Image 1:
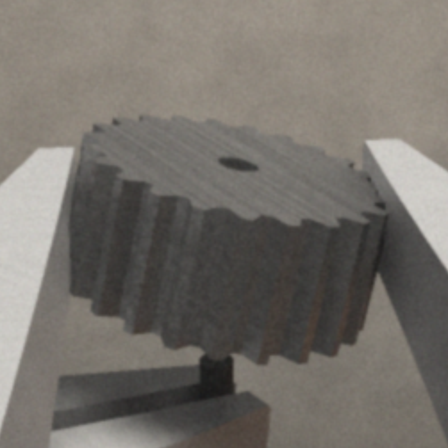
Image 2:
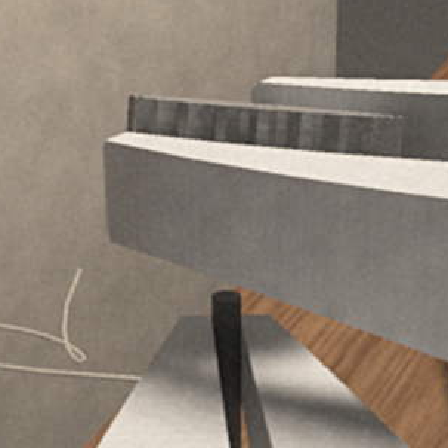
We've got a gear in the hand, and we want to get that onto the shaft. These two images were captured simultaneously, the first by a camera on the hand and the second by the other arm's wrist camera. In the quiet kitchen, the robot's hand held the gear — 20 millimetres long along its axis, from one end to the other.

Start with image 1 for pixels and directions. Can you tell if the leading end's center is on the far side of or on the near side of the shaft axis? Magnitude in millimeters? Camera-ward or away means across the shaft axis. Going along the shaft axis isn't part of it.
near side, 6.2 mm
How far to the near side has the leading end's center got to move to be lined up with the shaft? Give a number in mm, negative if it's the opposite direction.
-6.2
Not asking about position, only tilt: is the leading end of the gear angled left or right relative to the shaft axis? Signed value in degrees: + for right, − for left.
-12
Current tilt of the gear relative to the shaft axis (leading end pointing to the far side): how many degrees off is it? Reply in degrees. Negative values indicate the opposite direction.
-1
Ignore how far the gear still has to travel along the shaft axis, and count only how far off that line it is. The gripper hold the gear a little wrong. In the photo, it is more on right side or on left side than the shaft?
Left side
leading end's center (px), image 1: (211, 288)
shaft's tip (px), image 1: (216, 359)
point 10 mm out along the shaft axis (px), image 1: (215, 303)
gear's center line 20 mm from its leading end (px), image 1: (237, 167)
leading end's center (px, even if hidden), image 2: (254, 223)
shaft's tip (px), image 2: (226, 296)
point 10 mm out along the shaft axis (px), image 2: (226, 245)
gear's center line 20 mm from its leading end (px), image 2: (264, 108)
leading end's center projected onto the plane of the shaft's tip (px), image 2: (253, 304)
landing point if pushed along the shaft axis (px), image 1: (212, 378)
